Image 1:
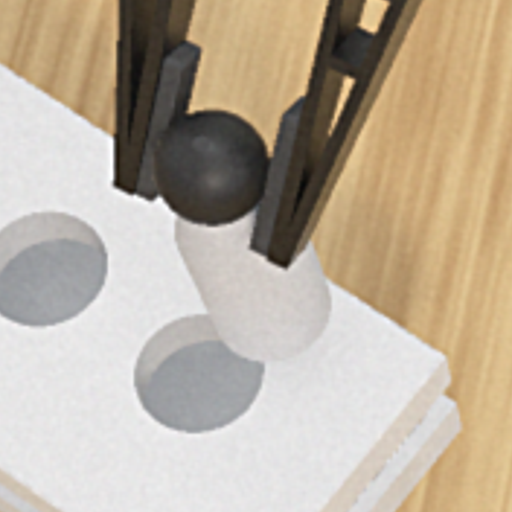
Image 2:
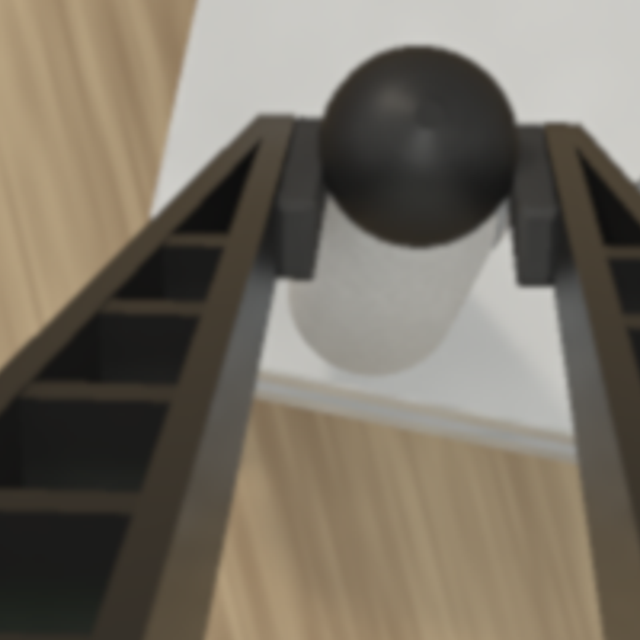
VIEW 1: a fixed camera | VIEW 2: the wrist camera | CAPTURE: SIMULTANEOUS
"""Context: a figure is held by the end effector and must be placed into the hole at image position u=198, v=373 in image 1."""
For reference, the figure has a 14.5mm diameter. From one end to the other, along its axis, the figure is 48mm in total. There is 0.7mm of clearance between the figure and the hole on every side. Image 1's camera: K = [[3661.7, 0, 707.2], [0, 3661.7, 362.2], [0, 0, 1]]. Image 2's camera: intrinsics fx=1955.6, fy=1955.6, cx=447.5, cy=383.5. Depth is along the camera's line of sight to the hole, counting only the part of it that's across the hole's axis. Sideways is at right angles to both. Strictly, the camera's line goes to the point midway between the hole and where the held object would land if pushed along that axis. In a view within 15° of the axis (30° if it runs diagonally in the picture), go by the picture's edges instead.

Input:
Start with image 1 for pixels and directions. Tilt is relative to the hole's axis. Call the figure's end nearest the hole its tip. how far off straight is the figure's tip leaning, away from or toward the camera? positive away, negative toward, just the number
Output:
+3°
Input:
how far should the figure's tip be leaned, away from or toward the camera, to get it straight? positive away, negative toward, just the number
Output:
-3°
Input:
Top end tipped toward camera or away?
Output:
toward
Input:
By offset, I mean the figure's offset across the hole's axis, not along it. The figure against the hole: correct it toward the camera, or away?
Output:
toward the camera
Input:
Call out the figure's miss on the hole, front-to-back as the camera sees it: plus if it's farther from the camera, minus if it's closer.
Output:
+3.6 mm
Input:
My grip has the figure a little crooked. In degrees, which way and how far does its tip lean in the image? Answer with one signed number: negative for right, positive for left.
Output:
-2°
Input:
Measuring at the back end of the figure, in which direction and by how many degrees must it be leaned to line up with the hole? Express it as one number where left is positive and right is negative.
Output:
-2°
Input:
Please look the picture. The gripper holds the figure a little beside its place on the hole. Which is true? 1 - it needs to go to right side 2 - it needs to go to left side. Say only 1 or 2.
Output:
2
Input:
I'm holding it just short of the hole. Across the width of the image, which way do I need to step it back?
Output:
To the left.
